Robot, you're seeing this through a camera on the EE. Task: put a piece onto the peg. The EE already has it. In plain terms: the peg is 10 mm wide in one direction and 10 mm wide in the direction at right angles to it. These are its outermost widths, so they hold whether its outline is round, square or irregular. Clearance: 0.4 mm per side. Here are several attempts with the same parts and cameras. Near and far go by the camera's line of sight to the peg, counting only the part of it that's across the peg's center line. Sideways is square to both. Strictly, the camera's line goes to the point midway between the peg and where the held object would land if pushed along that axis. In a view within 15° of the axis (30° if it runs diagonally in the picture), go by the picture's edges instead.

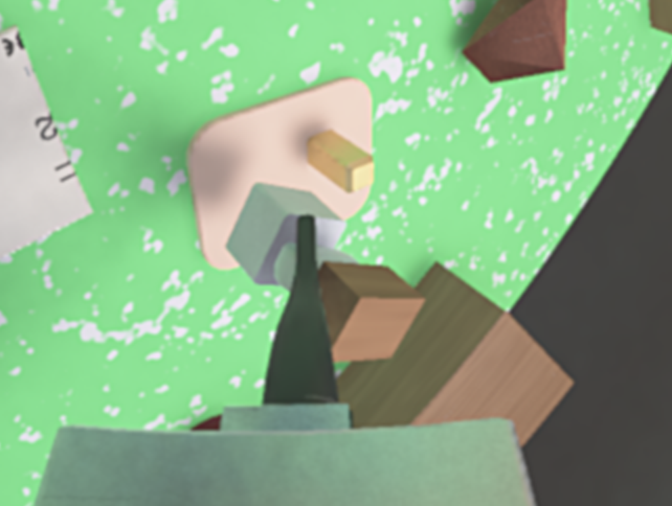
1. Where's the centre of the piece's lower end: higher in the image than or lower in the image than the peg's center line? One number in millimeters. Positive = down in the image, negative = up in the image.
+24.5

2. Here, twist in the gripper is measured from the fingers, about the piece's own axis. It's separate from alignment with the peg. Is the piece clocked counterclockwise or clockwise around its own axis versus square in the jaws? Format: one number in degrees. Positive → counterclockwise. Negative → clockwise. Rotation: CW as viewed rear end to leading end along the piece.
-31

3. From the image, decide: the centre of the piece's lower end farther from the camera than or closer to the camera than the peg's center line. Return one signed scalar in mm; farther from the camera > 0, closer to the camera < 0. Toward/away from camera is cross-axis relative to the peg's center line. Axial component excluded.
-18.7

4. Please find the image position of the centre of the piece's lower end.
(269, 219)

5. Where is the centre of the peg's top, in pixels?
(363, 176)

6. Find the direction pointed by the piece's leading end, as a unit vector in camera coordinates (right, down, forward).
[-0.54, -0.39, 0.75]

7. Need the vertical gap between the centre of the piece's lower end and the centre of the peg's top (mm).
0.7 mm

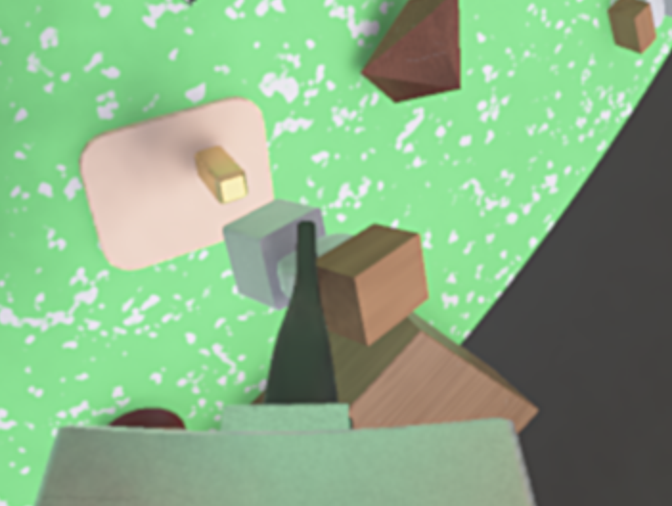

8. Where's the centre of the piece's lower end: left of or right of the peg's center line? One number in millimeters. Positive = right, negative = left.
-4.6

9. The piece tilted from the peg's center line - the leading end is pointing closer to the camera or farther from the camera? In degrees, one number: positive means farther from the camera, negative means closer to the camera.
+3

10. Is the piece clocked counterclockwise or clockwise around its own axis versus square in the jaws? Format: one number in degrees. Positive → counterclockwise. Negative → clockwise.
-2

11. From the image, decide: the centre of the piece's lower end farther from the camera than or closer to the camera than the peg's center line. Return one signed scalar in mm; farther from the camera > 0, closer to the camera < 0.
-2.8

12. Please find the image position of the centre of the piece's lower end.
(259, 245)

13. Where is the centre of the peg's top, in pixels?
(233, 189)

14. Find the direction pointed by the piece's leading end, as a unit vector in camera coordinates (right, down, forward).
[-0.67, -0.04, 0.74]

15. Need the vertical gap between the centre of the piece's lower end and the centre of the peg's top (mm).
31.4 mm

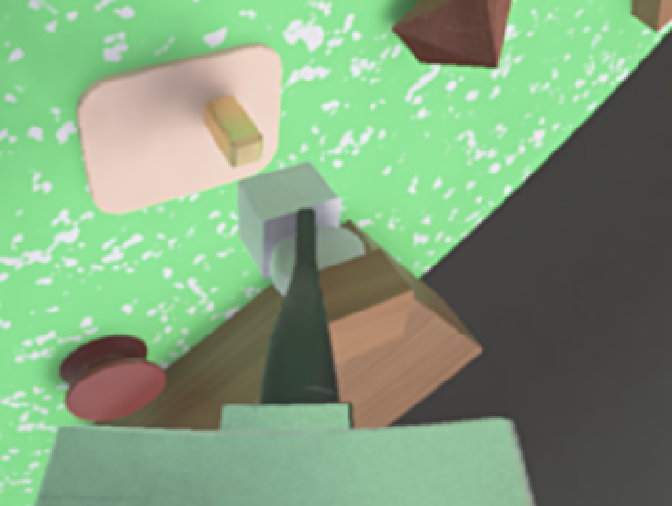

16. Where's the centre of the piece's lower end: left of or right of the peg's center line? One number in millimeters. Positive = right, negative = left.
-1.0

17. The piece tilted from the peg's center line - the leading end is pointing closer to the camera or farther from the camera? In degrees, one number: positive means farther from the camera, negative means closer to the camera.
+5

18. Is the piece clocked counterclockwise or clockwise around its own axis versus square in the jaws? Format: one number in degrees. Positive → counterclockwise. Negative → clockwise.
-1

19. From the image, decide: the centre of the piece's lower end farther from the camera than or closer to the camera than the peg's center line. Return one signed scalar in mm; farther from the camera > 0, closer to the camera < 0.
-1.3

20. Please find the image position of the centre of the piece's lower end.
(274, 199)

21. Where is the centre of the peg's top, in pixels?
(248, 154)

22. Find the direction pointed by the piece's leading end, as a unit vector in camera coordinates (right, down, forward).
[-0.45, -0.50, 0.74]

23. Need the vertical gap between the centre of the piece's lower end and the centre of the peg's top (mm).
18.5 mm

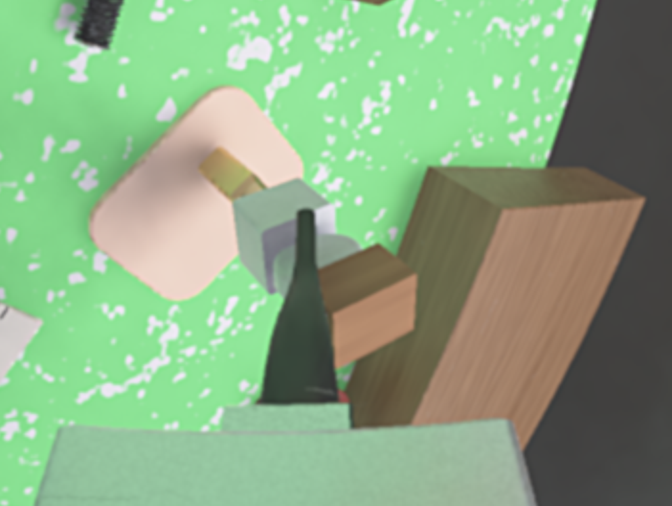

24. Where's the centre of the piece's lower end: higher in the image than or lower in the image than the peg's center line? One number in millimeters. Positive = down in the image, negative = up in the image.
+1.5

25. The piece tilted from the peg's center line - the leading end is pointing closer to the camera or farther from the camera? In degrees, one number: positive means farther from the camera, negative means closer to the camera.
+2

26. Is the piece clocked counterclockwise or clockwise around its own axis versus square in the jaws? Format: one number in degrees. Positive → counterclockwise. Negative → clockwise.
0

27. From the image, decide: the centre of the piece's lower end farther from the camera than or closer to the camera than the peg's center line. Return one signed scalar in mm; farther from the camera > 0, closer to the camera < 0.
0.0

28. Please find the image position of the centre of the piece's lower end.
(269, 220)

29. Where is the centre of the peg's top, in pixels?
(252, 197)

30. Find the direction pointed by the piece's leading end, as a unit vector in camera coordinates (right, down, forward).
[-0.52, -0.33, 0.78]

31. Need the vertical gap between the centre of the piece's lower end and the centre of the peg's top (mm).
10.7 mm

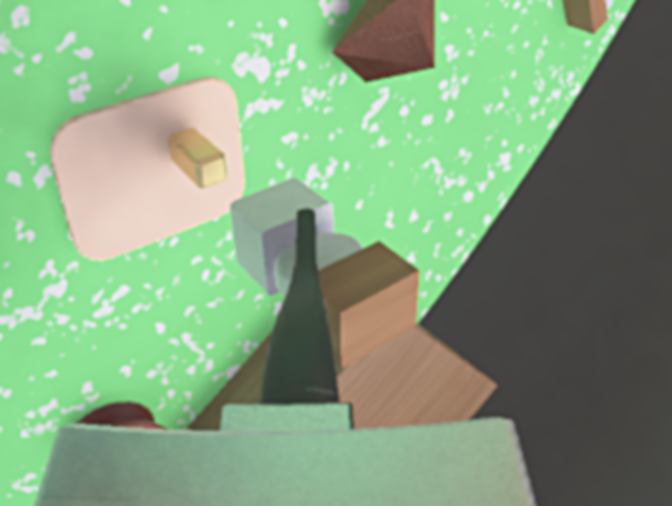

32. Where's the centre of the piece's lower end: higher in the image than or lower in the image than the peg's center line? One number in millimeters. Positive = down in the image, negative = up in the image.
0.0

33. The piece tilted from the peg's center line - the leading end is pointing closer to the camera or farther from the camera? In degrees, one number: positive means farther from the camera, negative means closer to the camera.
0

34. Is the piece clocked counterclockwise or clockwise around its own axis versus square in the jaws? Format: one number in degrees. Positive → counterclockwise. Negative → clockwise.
0

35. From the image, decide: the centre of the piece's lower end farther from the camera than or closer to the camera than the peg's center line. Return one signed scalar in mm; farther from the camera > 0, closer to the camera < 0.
0.0

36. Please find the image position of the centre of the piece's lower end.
(266, 220)

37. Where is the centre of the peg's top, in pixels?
(213, 172)

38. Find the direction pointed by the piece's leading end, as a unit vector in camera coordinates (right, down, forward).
[-0.56, -0.33, 0.76]

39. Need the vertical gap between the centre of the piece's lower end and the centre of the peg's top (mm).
29.5 mm

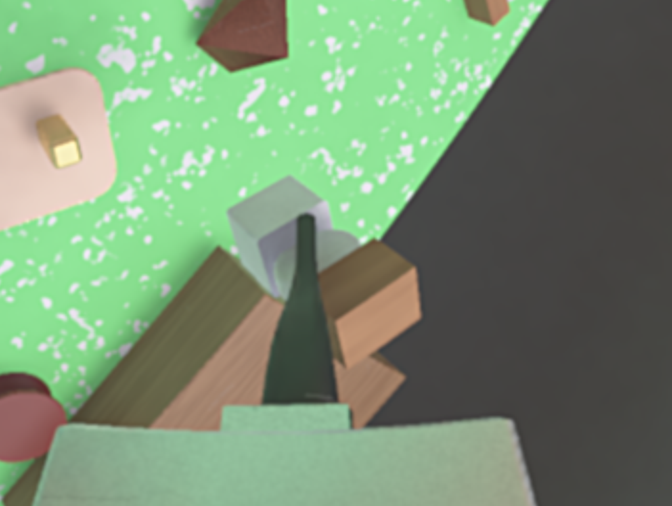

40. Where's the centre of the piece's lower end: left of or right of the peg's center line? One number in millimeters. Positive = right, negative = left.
+29.8

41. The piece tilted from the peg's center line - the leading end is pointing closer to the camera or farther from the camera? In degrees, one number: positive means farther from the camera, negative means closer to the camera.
0

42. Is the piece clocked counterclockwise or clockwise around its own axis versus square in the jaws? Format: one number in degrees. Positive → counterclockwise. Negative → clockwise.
+9

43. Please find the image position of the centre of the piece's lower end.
(266, 220)

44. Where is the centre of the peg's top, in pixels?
(67, 154)

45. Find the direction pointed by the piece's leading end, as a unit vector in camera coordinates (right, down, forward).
[-0.56, -0.33, 0.76]

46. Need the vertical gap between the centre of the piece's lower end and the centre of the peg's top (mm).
65.2 mm

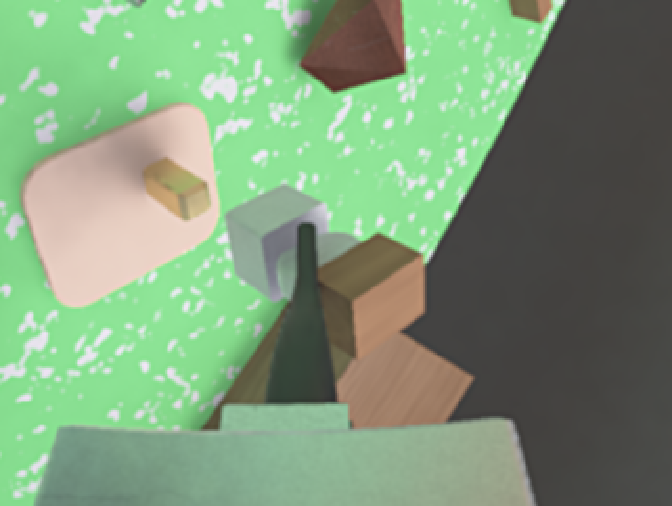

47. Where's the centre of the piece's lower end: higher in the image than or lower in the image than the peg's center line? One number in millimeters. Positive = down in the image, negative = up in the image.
-3.5

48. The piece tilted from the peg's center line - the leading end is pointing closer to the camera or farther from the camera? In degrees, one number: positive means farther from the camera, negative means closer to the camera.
+5

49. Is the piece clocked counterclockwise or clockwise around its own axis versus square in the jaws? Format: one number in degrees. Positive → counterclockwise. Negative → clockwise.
0

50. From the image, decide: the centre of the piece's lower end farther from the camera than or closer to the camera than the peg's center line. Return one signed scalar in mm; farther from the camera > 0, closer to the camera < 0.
+3.1

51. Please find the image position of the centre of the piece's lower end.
(260, 229)

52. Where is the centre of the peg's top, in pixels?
(197, 203)

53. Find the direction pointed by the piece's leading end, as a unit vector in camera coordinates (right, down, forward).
[-0.65, -0.22, 0.73]

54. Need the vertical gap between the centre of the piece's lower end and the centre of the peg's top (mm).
21.1 mm

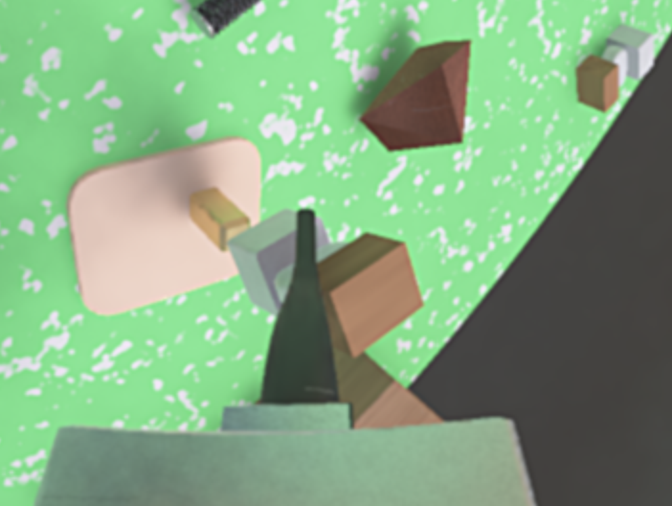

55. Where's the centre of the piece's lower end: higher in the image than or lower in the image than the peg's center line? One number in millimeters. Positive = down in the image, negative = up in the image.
-2.3

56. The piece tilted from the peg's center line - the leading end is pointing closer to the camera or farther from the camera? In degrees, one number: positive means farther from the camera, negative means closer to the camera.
+16

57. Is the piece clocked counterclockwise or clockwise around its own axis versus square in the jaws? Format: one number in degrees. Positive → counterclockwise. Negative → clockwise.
+5

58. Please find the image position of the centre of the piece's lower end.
(269, 256)

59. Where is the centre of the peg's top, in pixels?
(237, 237)

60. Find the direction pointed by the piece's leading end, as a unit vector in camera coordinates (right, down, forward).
[-0.55, 0.00, 0.84]

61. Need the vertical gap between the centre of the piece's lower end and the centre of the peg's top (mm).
14.5 mm
